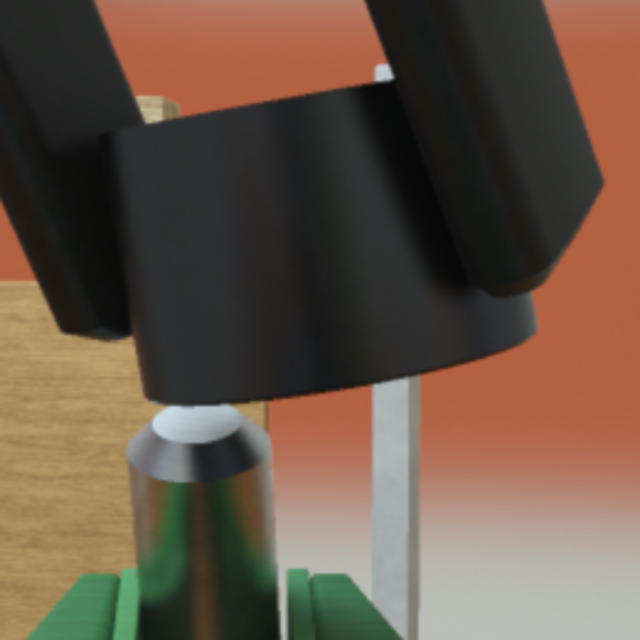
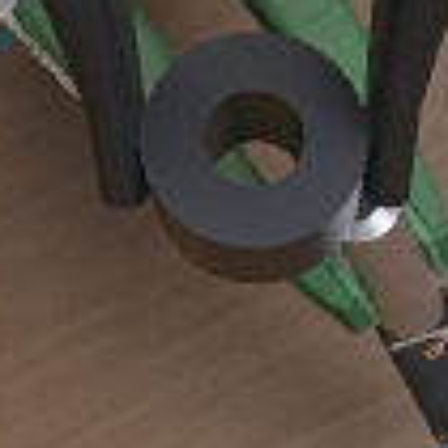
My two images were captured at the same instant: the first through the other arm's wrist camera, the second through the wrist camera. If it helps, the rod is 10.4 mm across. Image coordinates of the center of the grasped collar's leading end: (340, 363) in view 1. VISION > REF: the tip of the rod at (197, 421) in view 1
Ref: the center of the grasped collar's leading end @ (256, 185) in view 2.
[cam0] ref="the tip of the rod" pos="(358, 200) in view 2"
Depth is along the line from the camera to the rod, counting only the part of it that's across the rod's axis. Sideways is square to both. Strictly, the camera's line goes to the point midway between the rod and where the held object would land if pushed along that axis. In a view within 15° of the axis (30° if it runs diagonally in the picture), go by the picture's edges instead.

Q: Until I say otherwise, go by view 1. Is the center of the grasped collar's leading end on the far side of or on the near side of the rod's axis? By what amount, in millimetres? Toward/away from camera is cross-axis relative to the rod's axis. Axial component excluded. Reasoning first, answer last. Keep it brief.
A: View 1: leading end at (340, 363), rod at (197, 421)
View 2: leading end at (256, 185), rod at (358, 200)
Let g be the gap along the axis, d the offset away from view 1's camera, and s the offset to the right in view 1
s ≈ 10.1 mm
In view 1 it looks 3.2 mm out along the axis: 0.88 g + 0.47 d - 0.02 s = 3.2
In view 2 it looks 7.6 mm out along the axis: 0.54 g - 0.83 d - 0.15 s = 7.6
Solving: g = 7.2 mm, d = -6.3 mm
Answer: near side, 6.3 mm
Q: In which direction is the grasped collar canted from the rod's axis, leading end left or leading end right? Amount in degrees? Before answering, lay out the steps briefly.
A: Leading end at (340, 363)
10 mm back along its center line: (314, 217)
If it were straight, that would be at (335, 226)
The difference has a component of 18.5 px left
At about 15.11 px/mm, that's 18.5 / 15.11 = 1.2 mm
Its back end leans asin(1.2 / 10) = 7° that way, so its leading end points right
Answer: right, 7 degrees
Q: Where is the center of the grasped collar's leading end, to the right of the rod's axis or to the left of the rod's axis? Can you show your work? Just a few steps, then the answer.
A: Leading end at (340, 363), rod at (197, 421)
Gap along the axis ≈ 7.1 mm
Pushed straight on, it lands at (343, 457)
Its miss has a component of 144.4 px right
Scale that way ≈ 14.25 px/mm
Offset = 144.4 / 14.25 = 10.1 mm
Answer: right
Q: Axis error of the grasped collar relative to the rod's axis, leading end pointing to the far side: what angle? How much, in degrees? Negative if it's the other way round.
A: -20
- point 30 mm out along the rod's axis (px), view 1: (169, 18)
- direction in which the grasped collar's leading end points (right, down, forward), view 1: [0.18, 0.98, 0.02]
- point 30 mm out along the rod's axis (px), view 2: (296, 71)
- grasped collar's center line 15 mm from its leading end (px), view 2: (254, 146)
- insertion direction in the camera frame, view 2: [0.28, 0.37, 0.89]
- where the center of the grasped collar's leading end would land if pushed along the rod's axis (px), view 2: (272, 211)
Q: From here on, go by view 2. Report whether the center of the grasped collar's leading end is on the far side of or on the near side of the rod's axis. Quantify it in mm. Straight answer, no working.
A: far side, 5.0 mm
